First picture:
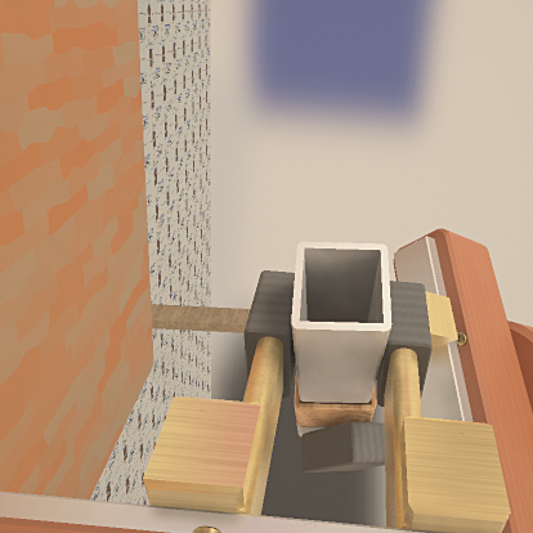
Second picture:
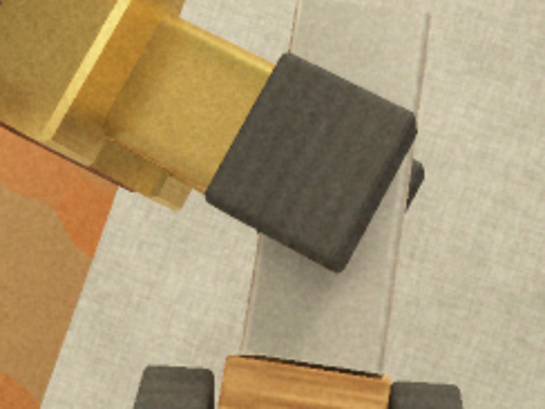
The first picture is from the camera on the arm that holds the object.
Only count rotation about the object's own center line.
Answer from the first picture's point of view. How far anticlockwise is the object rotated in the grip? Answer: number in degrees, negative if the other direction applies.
4
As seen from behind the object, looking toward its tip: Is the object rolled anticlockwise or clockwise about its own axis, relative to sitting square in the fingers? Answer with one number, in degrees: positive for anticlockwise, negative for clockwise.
4
